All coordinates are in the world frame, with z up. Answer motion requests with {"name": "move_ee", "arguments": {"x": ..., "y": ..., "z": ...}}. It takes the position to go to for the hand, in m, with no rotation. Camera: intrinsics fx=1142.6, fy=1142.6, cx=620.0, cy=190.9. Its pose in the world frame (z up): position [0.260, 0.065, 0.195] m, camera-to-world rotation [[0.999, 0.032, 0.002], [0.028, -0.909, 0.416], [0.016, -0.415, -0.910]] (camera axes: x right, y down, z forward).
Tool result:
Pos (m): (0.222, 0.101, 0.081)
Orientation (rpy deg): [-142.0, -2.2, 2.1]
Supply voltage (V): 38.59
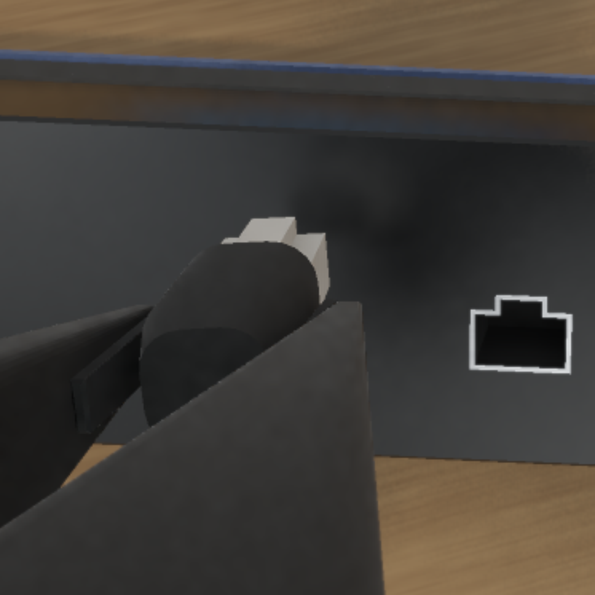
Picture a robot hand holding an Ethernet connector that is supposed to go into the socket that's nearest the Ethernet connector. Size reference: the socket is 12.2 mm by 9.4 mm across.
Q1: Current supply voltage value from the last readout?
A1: 38.59 V
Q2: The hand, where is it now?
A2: (0.222, 0.101, 0.081)
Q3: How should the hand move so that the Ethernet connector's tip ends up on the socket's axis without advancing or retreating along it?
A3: {"name": "move_ee", "arguments": {"x": 0.250, "y": 0.090, "z": 0.073}}
